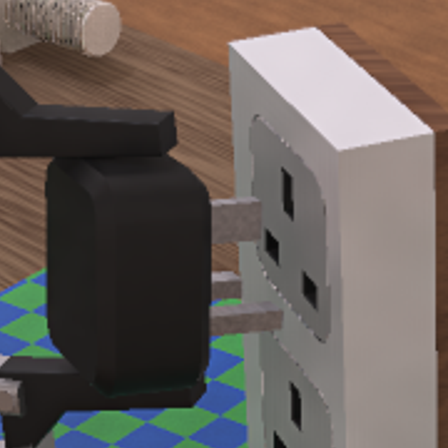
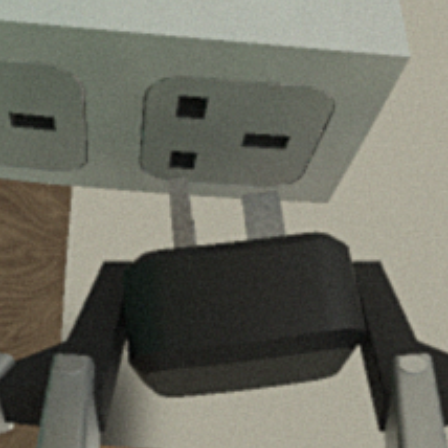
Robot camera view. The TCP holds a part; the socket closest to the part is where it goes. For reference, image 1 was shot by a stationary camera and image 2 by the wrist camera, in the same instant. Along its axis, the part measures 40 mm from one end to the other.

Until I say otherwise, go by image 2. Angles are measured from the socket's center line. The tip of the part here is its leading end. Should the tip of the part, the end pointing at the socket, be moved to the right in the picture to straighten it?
Yes
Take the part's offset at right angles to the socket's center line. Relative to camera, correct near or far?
Near
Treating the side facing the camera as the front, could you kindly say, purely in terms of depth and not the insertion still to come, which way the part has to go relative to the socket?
Toward the front
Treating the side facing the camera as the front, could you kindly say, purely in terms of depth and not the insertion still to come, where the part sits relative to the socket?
Behind it
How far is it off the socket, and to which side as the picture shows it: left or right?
1.1 mm to the left
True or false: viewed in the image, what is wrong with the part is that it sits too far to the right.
False
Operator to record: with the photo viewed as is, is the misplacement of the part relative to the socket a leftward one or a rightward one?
Leftward
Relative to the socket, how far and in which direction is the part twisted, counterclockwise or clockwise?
It's twisted 9° counterclockwise.
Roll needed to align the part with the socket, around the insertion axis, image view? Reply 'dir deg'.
cw 9
